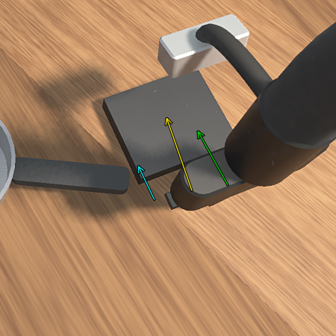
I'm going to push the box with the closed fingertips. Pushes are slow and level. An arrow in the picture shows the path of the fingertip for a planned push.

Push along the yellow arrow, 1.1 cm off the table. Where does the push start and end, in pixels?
From (191, 190) to (166, 118)

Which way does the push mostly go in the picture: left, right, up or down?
up

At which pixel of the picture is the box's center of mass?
(168, 123)

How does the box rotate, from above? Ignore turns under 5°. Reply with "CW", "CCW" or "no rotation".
no rotation
